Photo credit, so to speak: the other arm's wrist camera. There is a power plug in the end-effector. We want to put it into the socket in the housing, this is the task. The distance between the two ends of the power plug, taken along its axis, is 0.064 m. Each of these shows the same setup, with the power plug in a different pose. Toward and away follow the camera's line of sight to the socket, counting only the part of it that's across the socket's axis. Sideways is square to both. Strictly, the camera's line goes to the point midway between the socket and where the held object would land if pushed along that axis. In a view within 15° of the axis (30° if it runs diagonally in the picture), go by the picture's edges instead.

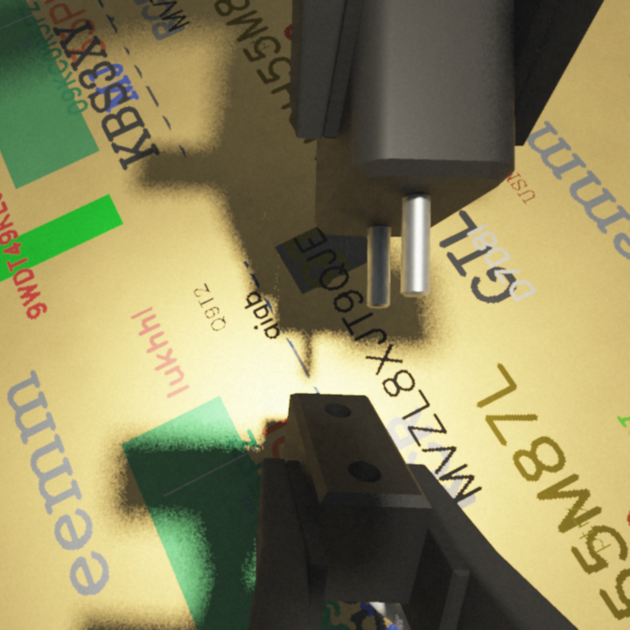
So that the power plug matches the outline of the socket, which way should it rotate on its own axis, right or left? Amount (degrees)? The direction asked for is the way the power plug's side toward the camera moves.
2 deg right
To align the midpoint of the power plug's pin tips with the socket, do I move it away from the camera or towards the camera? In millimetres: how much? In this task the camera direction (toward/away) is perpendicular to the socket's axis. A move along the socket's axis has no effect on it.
9 mm towards
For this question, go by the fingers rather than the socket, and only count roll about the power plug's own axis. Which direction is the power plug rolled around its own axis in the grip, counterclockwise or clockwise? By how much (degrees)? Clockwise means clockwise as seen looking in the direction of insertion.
0 deg
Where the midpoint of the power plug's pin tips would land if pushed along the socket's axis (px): [373, 418]
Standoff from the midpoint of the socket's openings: 25 mm

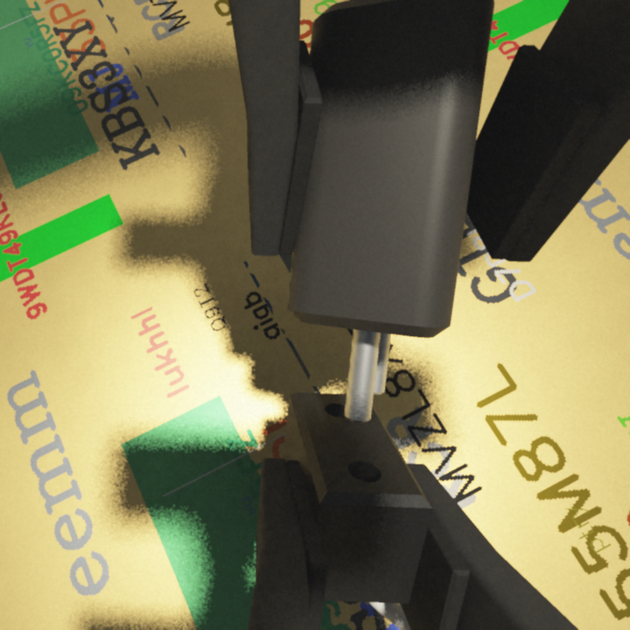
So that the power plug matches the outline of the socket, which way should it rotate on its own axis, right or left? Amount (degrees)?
26 deg right
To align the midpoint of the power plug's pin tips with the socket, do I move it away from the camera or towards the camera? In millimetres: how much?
5 mm towards
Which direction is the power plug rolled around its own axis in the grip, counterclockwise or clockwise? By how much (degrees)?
26 deg clockwise
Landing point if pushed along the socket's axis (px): [361, 427]
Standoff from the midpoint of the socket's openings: 5 mm

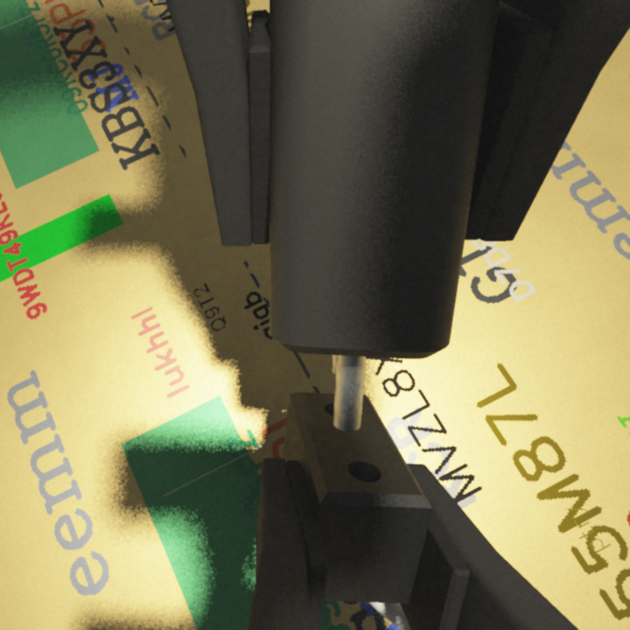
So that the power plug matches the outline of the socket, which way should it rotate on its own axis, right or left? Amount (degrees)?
12 deg right
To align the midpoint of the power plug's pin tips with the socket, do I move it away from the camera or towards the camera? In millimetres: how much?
1 mm towards
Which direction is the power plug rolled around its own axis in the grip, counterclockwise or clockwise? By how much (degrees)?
7 deg clockwise
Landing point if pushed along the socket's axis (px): [339, 433]
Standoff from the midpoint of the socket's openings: 8 mm

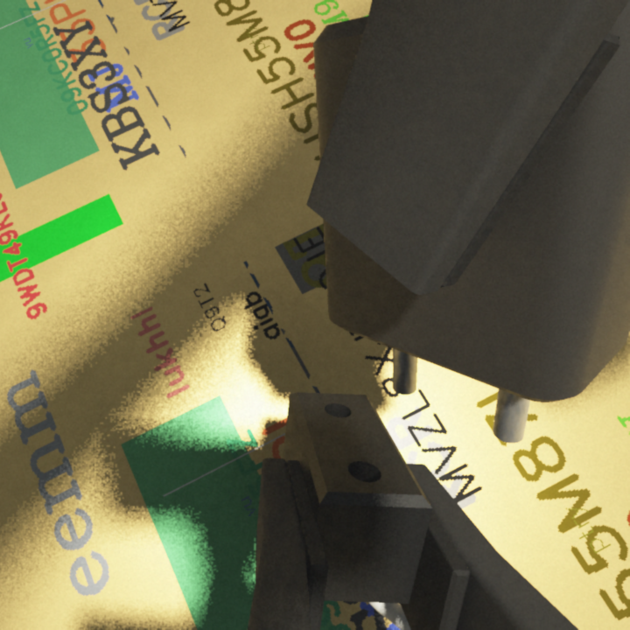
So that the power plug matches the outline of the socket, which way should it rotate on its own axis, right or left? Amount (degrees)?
37 deg left
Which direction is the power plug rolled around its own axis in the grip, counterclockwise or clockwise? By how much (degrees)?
4 deg counterclockwise
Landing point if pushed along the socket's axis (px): [443, 442]
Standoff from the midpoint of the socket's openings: 7 mm
